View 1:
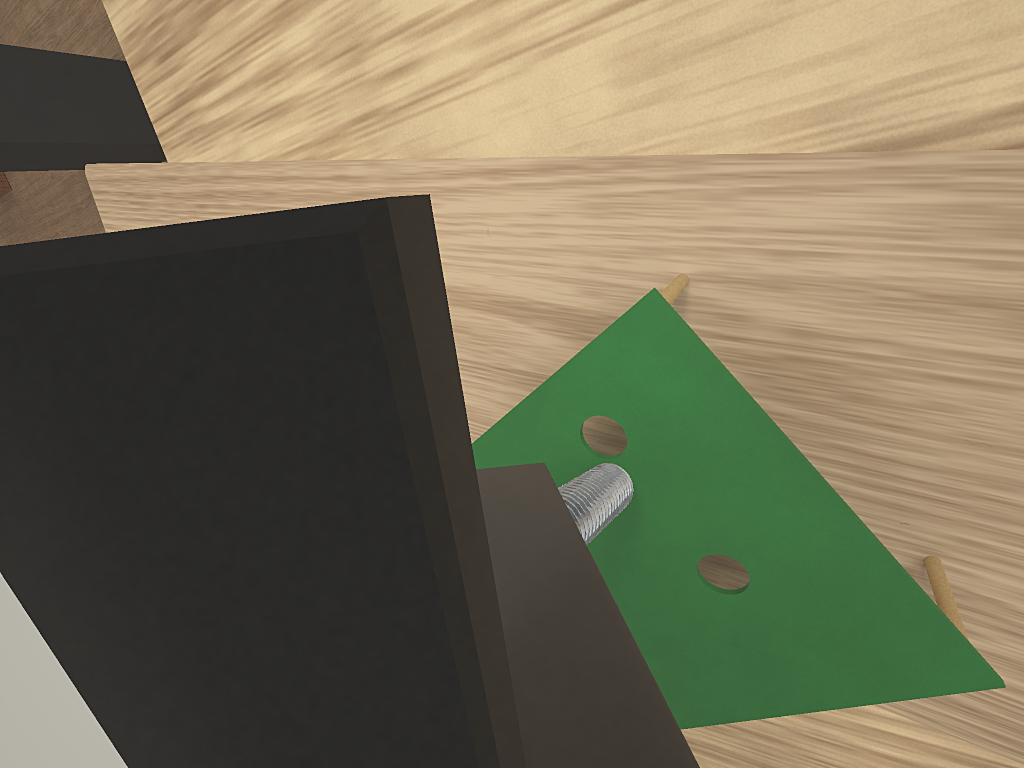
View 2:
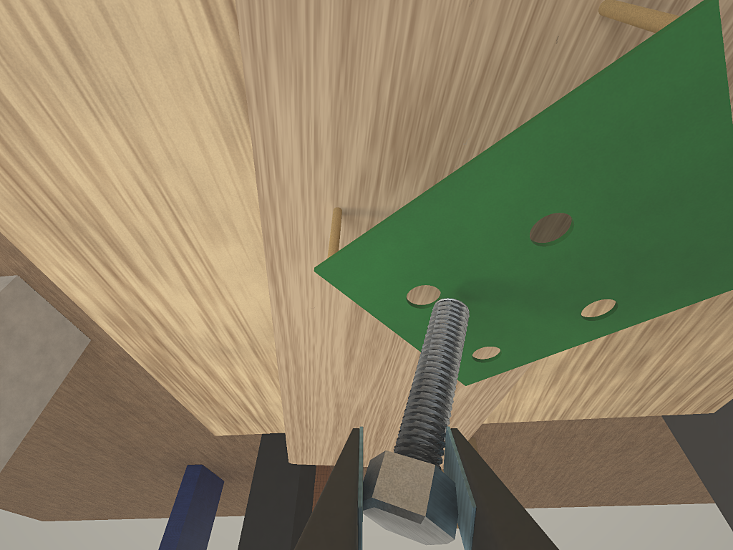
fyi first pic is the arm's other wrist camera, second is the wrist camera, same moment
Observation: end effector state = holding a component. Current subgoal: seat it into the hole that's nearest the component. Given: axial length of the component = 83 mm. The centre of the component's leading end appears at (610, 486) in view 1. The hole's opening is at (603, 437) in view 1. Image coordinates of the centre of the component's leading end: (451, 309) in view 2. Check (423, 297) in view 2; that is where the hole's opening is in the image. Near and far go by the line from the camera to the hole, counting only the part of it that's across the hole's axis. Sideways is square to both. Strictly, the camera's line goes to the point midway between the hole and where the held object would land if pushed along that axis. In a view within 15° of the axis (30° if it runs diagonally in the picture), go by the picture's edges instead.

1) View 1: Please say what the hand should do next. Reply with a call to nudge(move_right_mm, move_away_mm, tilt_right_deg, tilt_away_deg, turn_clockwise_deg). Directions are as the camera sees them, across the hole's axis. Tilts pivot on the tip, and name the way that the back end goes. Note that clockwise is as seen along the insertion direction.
nudge(-10.3, -5.8, 9, 17, 0)
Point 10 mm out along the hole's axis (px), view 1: (593, 452)
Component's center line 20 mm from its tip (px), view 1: (588, 502)
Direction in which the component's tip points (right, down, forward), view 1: [0.49, -0.05, 0.87]
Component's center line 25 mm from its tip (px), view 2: (440, 355)
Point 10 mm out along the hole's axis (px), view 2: (426, 313)
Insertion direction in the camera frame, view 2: [0.00, -0.70, 0.72]
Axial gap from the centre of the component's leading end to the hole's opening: 12.9 mm
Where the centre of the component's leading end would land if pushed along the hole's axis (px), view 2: (446, 288)
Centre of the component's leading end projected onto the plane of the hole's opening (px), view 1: (622, 465)
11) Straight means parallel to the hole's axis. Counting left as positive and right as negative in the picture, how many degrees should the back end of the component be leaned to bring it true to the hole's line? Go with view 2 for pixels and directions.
-19°
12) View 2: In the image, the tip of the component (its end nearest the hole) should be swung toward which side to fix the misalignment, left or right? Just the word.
left
